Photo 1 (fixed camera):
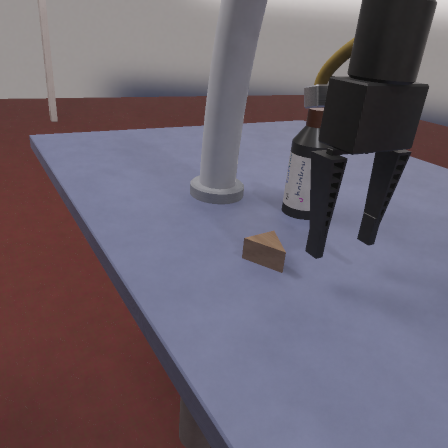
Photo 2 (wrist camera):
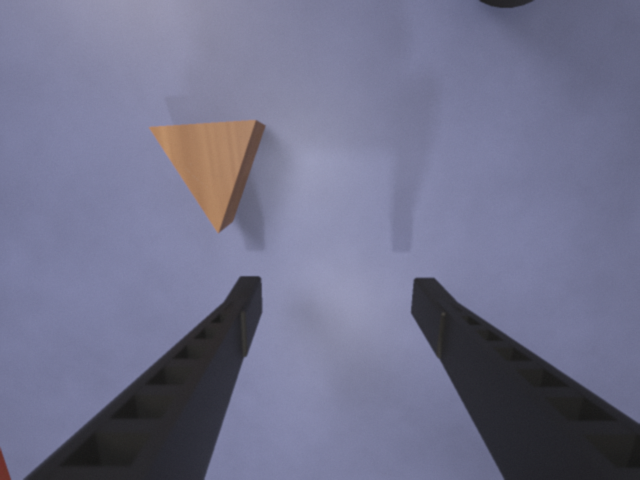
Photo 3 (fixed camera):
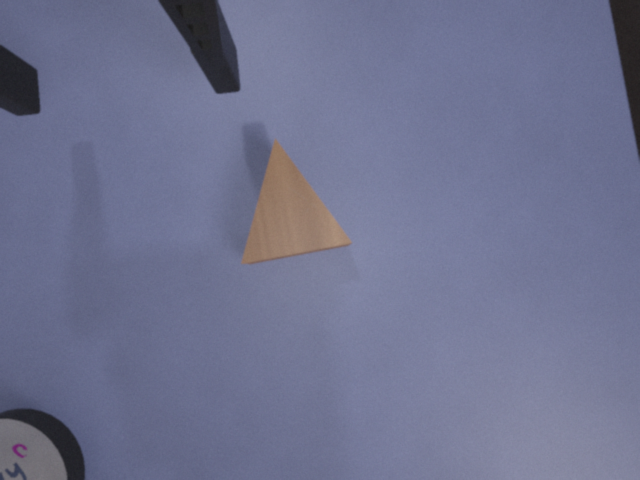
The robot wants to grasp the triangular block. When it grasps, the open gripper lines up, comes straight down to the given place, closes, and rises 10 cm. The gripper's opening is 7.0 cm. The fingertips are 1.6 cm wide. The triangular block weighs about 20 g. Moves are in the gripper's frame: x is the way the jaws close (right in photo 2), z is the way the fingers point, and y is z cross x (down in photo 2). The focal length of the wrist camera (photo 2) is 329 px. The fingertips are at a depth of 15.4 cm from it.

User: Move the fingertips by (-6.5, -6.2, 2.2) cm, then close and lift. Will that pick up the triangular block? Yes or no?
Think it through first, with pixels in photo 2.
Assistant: Open fingertips: (130, 155) and (275, 156)
Their height above the table: 1.5 cm
Way in: clear.
The fingers overlap it by 1.3 cm from their tips.
Width at the pads: 4.2 cm
Once gripped, the pads press on it about 25° from head-on.
Weight: about 20 g
Center of mass: (217, 161), 0.3 cm horizontally from the middle of where it's gripped
The pads can hold that.
Answer: Yes
